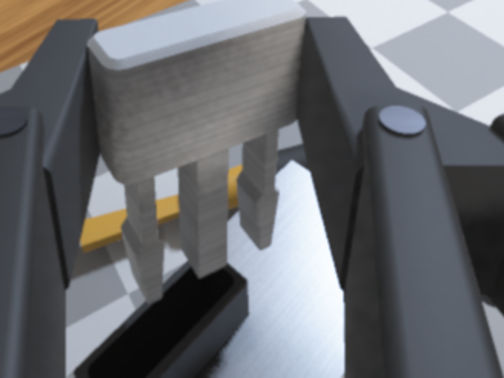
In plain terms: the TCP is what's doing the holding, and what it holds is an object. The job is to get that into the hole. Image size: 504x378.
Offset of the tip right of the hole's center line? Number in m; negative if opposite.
+0.0089
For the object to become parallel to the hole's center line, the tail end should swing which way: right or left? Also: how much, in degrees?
Left, 5.2°
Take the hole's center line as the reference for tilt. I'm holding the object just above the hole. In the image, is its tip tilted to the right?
No
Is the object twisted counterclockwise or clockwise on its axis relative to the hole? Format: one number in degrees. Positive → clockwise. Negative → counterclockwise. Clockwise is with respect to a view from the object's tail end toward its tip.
+15.9
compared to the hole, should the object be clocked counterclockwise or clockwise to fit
counterclockwise
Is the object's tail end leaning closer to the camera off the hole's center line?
No
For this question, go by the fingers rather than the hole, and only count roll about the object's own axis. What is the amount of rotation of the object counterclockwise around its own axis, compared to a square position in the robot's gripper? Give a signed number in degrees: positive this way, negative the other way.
+28.9
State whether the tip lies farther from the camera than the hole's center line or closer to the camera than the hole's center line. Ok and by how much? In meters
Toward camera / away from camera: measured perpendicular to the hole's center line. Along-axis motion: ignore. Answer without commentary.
Farther, 0.0069 m
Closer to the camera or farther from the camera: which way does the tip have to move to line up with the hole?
Closer
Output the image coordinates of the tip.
(203, 258)
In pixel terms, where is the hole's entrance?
(164, 323)
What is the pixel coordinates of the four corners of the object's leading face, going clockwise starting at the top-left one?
(131, 272), (251, 218), (272, 245), (147, 304)
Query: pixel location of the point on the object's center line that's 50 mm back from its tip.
(201, 20)
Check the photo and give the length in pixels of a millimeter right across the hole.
5.6
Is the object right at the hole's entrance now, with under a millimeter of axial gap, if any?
No
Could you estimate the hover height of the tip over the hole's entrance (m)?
0.0065 m
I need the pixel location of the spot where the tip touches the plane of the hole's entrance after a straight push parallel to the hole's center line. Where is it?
(205, 277)
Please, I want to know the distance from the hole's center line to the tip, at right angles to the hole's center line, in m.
0.0113 m
